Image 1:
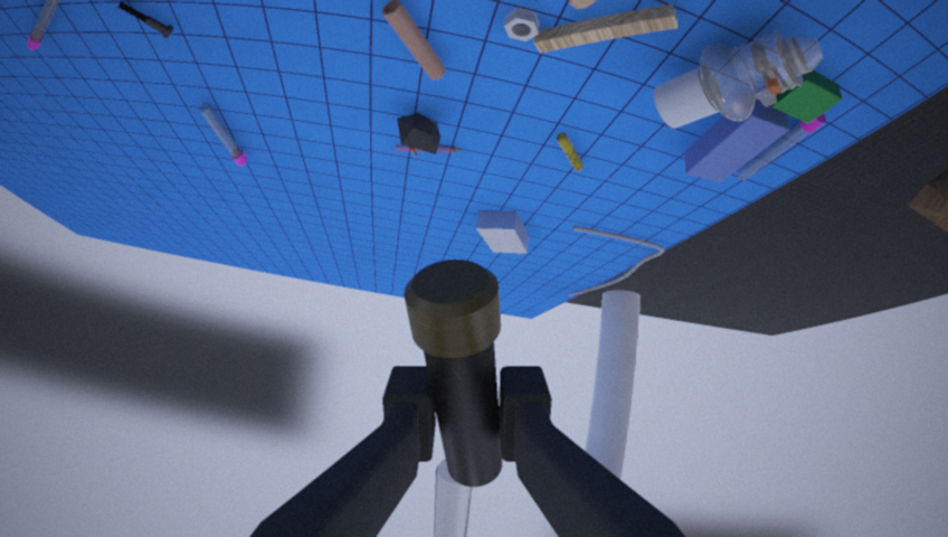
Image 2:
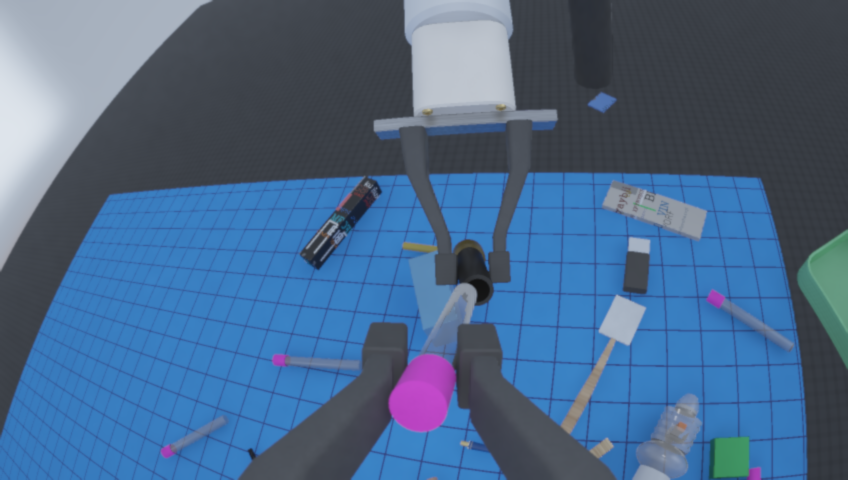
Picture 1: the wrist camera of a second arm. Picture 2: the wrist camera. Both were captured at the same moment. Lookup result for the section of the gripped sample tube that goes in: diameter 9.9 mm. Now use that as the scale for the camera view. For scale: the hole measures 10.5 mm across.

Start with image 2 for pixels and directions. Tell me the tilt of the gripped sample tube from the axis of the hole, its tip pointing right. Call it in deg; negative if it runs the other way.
7

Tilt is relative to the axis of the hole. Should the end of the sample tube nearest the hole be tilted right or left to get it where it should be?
left

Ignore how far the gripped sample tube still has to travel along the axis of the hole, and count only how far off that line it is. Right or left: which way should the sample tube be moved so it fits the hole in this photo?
right

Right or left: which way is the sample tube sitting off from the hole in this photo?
left

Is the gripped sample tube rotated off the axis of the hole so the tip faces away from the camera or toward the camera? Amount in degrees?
away, 9°

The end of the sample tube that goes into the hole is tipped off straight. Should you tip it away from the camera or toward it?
toward
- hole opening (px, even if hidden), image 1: [474, 464]
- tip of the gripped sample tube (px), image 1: [454, 469]
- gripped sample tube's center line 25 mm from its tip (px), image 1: [450, 524]
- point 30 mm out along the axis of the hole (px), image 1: [482, 518]
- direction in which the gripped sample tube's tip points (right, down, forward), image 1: [0.07, -0.90, -0.43]
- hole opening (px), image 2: [477, 290]
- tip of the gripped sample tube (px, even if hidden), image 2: [465, 294]
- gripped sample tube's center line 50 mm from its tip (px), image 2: [448, 334]
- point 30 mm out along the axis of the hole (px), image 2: [485, 320]
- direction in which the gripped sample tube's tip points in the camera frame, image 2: [0.19, -0.12, 0.98]
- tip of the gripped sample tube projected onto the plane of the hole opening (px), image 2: [464, 292]
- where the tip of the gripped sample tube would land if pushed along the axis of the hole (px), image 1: [453, 463]

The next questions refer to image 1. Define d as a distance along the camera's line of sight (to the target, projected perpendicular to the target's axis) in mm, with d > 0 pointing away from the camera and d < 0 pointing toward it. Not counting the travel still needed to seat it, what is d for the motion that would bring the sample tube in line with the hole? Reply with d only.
-1.1

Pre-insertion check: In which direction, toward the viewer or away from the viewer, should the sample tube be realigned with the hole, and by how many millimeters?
Toward the viewer, 1.1 mm

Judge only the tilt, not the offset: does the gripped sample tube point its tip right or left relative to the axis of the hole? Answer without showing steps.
right

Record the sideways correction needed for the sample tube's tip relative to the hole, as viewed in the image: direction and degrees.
Left, 10°
